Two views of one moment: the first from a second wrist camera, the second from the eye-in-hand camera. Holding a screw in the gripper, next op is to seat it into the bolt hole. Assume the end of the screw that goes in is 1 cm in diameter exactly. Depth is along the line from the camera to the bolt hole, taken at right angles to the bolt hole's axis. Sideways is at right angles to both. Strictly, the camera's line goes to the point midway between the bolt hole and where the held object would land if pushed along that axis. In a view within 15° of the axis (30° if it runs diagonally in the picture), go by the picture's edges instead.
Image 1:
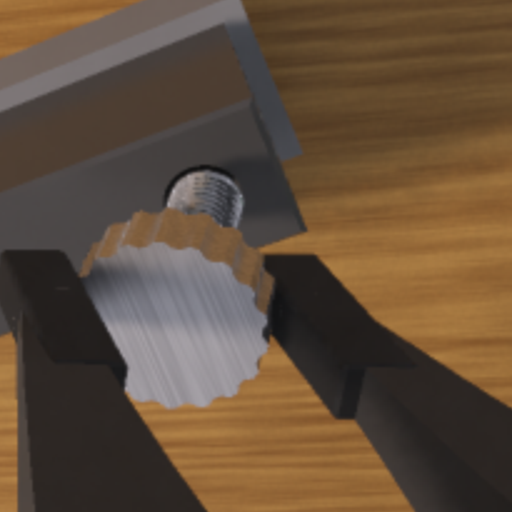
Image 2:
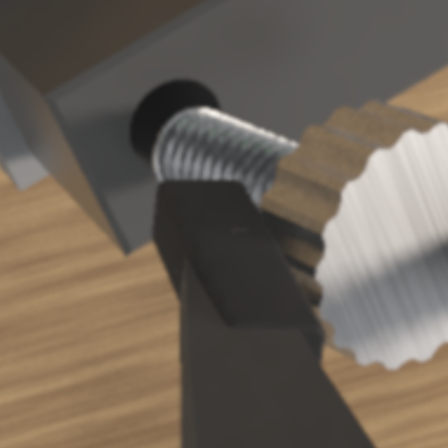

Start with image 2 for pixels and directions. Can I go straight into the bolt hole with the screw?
Not yet. Tilt the screw's tail end 12 degrees toward the bottom of the picture and 8 degrees to the near side, pivoting on its tip. Shift the screw 1 mm toward the top of the picture and 1 mm to the near side. Then slide it straight in.
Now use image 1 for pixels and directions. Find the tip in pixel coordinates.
(207, 200)
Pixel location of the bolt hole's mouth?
(202, 199)
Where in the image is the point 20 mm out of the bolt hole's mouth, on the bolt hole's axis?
(220, 265)
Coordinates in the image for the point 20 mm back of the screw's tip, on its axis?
(184, 270)
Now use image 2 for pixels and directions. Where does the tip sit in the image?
(187, 149)
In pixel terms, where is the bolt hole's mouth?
(175, 125)
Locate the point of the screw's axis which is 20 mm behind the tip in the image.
(313, 204)
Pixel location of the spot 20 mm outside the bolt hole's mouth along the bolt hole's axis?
(255, 194)
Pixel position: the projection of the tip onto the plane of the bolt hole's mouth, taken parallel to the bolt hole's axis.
(174, 138)
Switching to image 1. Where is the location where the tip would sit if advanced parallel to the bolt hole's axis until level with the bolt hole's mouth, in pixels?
(204, 189)
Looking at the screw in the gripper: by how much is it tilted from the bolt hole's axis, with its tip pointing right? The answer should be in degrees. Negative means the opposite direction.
15
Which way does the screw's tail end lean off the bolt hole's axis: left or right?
Left
